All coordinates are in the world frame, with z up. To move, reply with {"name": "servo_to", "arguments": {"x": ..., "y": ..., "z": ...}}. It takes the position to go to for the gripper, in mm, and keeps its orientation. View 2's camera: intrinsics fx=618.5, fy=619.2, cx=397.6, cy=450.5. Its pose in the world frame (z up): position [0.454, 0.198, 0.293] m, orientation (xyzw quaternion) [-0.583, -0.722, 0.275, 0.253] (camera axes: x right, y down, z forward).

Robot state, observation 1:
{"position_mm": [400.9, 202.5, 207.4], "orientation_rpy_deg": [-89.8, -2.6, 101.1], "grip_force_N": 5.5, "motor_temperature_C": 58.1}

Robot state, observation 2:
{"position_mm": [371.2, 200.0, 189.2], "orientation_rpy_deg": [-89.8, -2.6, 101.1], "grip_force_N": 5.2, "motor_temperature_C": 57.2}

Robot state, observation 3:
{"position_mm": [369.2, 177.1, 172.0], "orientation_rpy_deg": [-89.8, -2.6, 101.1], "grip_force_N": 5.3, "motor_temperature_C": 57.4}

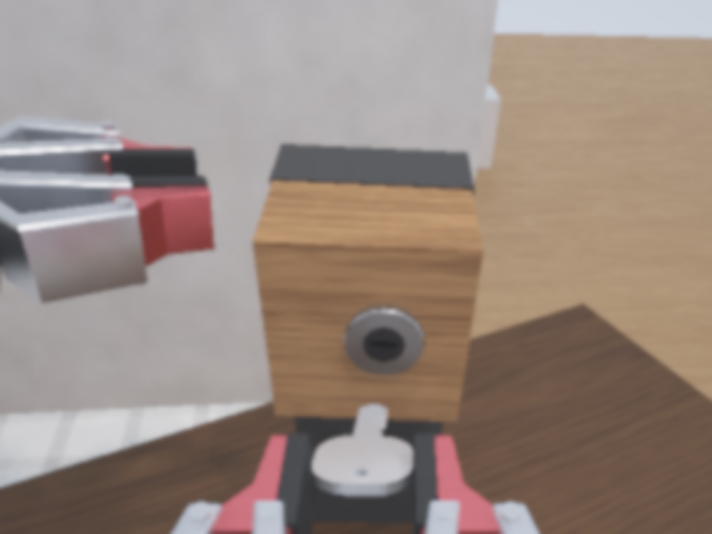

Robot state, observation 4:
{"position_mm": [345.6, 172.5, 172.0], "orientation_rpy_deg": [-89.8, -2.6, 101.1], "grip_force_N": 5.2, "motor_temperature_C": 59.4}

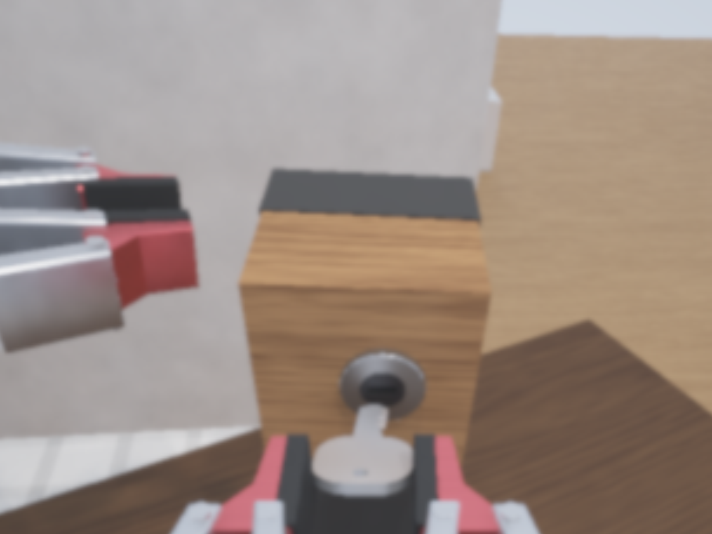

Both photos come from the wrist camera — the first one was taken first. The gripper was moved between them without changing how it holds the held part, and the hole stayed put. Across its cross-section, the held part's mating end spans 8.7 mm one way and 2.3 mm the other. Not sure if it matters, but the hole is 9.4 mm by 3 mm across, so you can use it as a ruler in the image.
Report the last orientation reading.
[-89.8, -2.6, 101.1]
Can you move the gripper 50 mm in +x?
{"name": "servo_to", "arguments": {"x": 395.6, "y": 172.5, "z": 172.0}}
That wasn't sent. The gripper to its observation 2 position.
{"name": "servo_to", "arguments": {"x": 371.2, "y": 200.0, "z": 189.2}}
